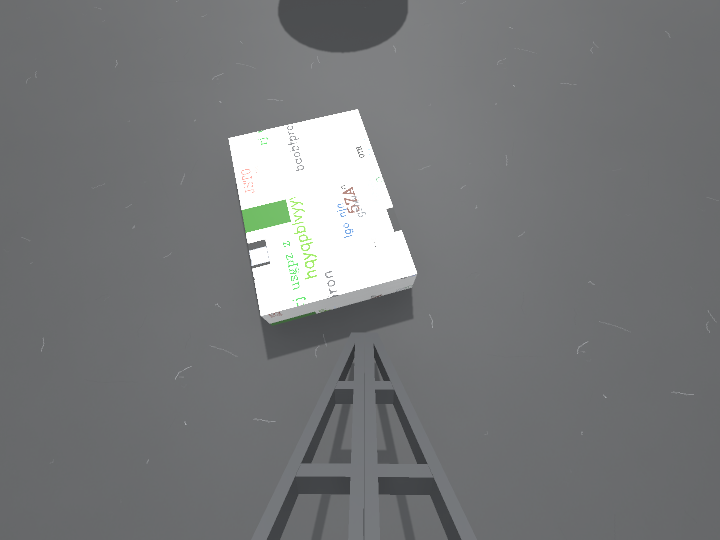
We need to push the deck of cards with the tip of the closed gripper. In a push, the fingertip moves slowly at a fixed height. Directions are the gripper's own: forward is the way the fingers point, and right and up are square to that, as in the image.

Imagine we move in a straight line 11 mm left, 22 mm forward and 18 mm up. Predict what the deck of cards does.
It slides along with almost no turn.

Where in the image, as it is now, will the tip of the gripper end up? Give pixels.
(337, 267)

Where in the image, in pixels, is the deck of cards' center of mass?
(317, 210)

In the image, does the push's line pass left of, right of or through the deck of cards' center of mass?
Through it

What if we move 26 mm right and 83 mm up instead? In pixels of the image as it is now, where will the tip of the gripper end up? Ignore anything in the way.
(468, 84)

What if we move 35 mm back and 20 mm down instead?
(364, 460)
